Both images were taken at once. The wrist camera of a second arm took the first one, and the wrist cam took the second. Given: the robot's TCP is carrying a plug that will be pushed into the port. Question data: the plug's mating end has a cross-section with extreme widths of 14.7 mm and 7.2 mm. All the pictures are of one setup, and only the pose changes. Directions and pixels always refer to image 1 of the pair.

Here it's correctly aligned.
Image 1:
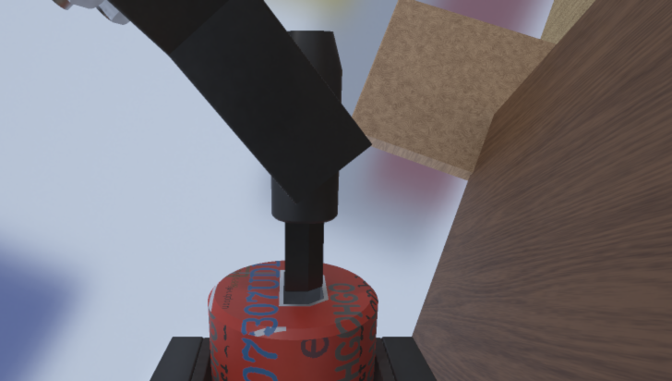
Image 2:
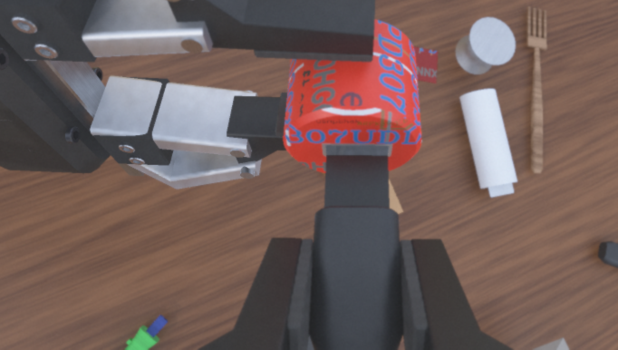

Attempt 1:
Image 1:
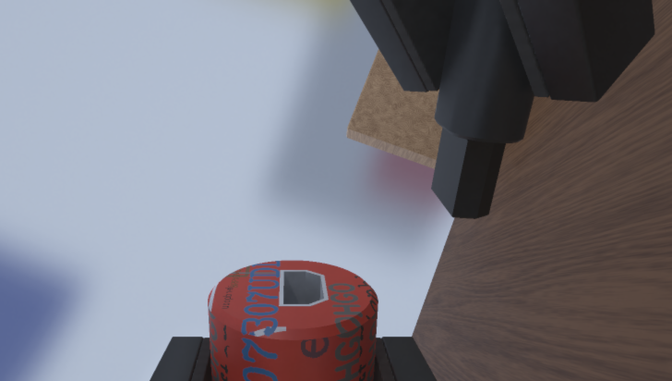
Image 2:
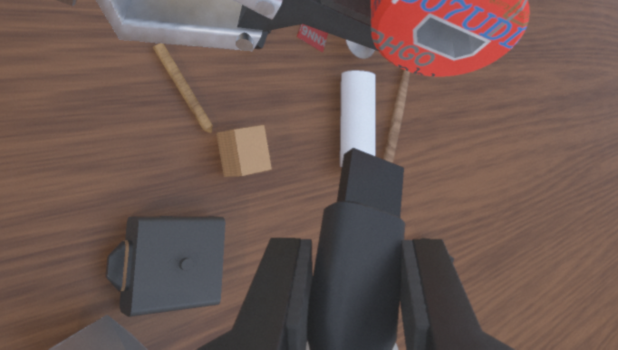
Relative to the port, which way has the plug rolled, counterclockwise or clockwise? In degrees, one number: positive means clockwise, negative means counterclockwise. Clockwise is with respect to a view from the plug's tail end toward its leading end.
1
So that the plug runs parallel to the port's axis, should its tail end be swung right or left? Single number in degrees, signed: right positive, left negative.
-5
